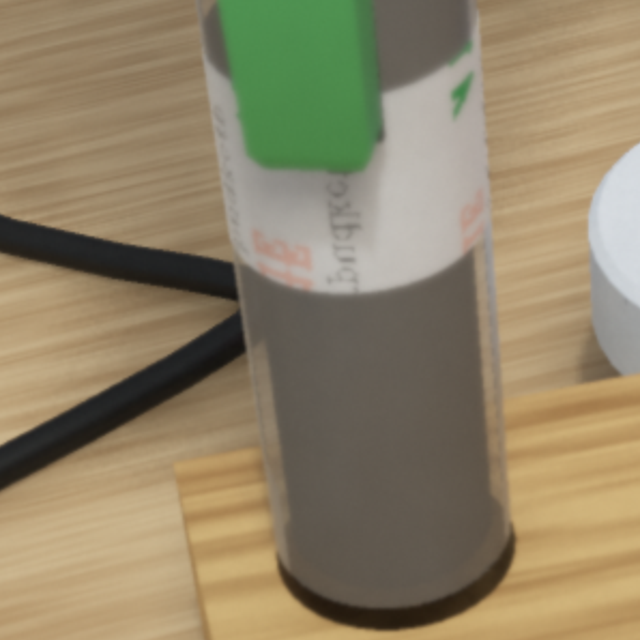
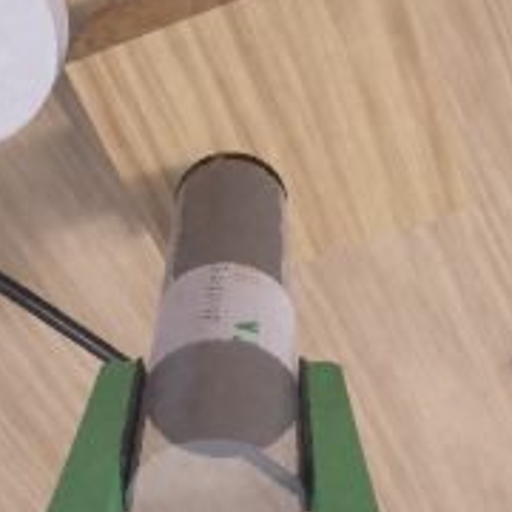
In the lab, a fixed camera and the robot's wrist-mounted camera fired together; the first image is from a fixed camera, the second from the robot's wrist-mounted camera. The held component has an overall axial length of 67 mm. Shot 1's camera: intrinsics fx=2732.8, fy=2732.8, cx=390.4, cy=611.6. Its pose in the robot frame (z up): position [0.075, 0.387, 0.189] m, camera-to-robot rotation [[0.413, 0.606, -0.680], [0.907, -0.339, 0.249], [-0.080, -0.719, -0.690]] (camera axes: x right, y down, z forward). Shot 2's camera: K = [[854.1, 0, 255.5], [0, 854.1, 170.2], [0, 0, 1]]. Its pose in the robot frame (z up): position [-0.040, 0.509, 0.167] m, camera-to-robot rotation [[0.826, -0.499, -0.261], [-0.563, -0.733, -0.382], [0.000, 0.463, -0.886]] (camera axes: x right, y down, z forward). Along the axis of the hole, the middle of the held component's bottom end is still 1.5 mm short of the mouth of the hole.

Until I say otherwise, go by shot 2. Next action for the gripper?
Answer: It's lined up and straight, so guide it straight in.
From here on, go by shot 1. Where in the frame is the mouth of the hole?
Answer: (395, 547)
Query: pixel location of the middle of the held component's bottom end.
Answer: (393, 534)
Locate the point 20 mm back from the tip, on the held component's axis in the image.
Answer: (373, 350)
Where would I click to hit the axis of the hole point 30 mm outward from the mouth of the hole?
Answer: (365, 264)
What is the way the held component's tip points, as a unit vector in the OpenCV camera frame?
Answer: [0.08, 0.72, 0.69]
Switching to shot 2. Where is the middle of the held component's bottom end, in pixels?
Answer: (231, 206)
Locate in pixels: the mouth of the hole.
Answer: (231, 202)
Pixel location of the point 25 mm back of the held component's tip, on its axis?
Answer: (227, 287)
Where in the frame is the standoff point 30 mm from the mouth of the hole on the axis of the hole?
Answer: (226, 300)
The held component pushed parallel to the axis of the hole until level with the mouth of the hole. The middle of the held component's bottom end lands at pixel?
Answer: (231, 202)
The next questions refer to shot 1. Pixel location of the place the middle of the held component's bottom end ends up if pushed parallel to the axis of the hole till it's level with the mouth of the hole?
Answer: (394, 547)
